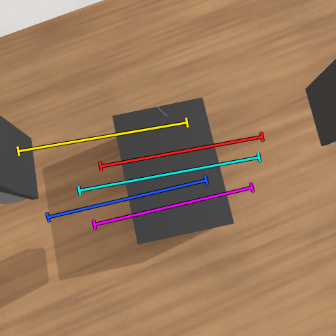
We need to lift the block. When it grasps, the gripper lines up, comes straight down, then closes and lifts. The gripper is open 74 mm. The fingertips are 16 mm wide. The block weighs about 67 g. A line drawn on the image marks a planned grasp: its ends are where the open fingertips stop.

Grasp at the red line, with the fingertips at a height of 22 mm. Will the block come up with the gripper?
Yes
